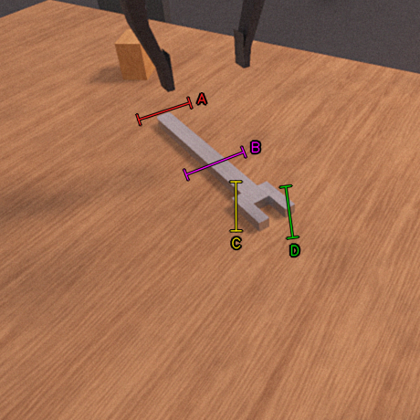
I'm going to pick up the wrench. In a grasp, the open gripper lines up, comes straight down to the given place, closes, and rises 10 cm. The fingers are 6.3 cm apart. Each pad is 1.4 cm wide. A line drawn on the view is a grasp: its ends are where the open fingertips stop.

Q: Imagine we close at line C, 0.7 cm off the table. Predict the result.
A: A finger hits the wrench on the way in.
